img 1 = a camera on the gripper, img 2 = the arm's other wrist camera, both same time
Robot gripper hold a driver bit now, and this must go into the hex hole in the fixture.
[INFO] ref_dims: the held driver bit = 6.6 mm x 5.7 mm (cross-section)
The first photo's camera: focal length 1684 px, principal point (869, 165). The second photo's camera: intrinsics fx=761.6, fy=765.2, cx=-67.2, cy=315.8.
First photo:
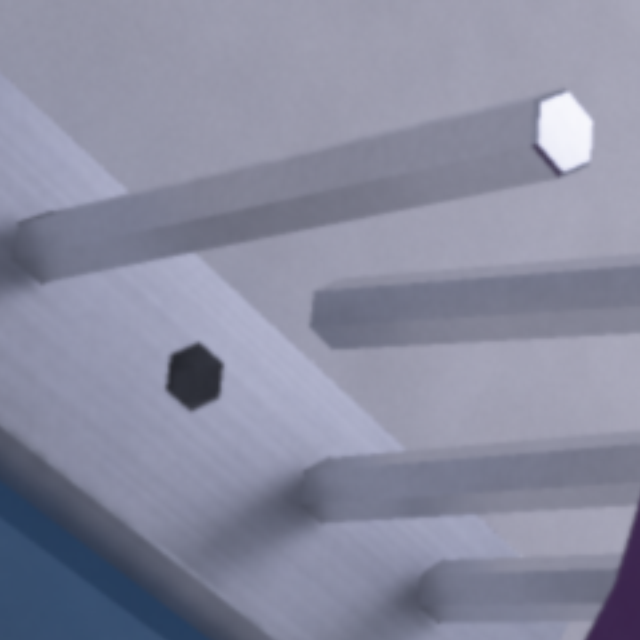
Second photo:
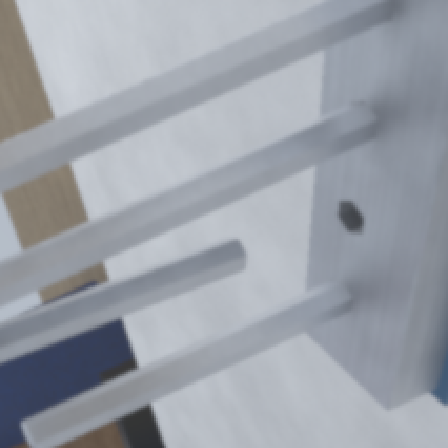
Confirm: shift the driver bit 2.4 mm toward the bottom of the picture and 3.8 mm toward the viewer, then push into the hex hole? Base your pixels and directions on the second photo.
Not yet. Tilt the driver bit's rear end 4° toward the bottom of the picture and 4° away from the viewer, pivoting on its tip. Then make that move, and guide it straight in.
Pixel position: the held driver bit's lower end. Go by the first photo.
(332, 314)
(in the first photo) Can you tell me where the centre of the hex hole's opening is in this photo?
(195, 376)
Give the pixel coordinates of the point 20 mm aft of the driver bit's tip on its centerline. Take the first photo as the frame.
(499, 302)
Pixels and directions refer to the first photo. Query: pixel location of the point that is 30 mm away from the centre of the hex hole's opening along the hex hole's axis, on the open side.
(408, 347)
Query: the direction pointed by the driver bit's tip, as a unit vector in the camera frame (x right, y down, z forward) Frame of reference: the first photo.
[-0.87, 0.09, 0.49]
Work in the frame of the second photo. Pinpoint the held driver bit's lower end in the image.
(238, 252)
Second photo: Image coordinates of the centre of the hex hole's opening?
(350, 217)
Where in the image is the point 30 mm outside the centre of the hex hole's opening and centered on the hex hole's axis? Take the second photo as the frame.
(189, 290)
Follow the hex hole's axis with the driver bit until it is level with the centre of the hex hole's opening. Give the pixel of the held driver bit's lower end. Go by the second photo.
(332, 210)
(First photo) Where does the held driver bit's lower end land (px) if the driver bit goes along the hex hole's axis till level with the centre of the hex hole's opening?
(209, 333)
